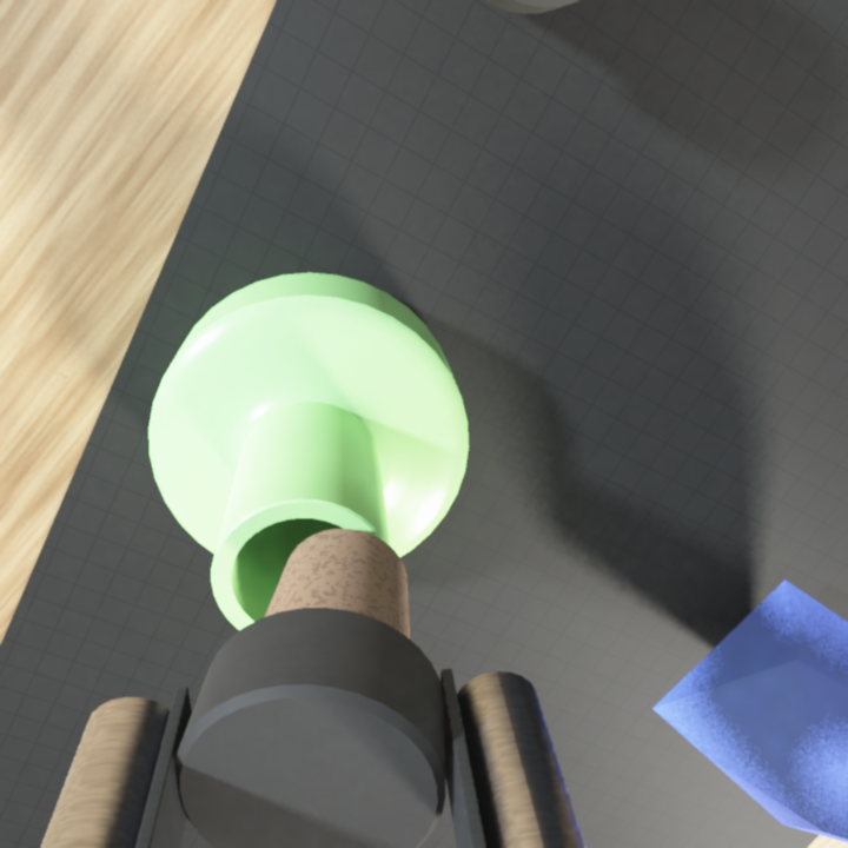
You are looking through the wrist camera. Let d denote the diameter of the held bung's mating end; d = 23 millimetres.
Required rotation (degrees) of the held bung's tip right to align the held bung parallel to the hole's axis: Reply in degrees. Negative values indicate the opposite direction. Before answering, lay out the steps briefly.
Tip at (346, 580)
30 mm back along its center line: (322, 717)
If it were straight, that would be at (348, 713)
The difference has a component of 25.7 px left
At about 7.66 px/mm, that's 25.7 / 7.66 = 3.4 mm
Its rear end leans asin(3.4 / 30) = 7° that way, so its tip points right
=> -7
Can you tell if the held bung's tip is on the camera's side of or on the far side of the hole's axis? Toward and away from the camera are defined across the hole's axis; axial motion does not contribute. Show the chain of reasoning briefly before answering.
Tip at (346, 580), hole at (303, 579)
Gap along the axis ≈ 1.3 mm
Pushed straight in, it lands at (345, 576)
Its miss has a component of 3.3 px towards the camera
Scale that way ≈ 5.02 px/mm
Offset = 3.3 / 5.02 = 0.7 mm
=> Camera's side
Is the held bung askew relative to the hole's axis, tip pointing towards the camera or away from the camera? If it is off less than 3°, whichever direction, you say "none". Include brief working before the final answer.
Tip at (346, 580)
30 mm back along its center line: (322, 717)
If it were straight, that would be at (348, 713)
The difference has a component of 4.1 px away from the camera
At about 5.89 px/mm, that's 4.1 / 5.89 = 0.7 mm
Its rear end leans asin(0.7 / 30) = 1° that way, so its tip points towards the camera
=> none
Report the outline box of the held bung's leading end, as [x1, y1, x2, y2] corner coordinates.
[285, 528, 407, 630]
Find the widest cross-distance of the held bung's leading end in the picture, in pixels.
122
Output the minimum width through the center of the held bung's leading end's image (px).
100
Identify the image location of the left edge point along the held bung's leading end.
(284, 576)
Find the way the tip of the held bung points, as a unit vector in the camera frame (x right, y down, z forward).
[0.02, -0.41, 0.91]
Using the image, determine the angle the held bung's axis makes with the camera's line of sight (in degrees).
36
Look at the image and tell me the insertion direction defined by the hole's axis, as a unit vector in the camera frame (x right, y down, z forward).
[-0.10, -0.39, 0.91]
